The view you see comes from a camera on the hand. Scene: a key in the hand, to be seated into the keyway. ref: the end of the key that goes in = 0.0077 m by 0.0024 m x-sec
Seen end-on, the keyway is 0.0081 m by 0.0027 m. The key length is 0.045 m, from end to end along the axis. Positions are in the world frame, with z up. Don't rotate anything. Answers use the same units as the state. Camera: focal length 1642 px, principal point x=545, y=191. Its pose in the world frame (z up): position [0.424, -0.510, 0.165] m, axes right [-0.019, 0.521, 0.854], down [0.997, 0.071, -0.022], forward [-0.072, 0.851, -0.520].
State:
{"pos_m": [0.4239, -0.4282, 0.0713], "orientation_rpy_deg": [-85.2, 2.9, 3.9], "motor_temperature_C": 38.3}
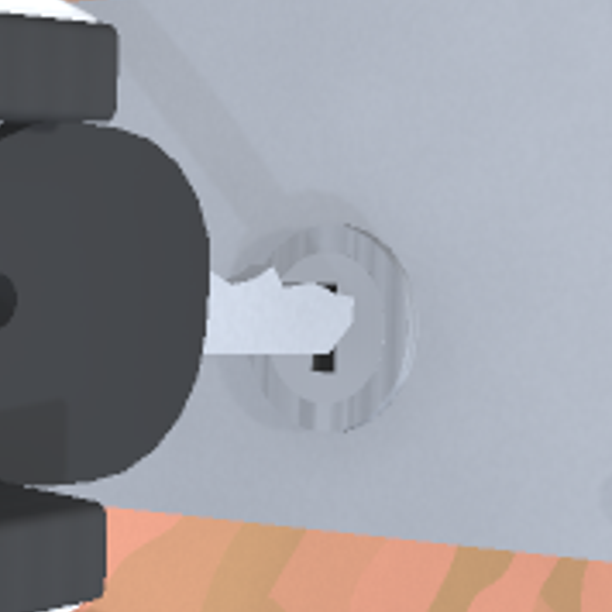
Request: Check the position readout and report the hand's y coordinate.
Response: -0.4282
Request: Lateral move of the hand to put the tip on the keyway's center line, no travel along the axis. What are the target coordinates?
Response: [0.4256, -0.4282, 0.0692]
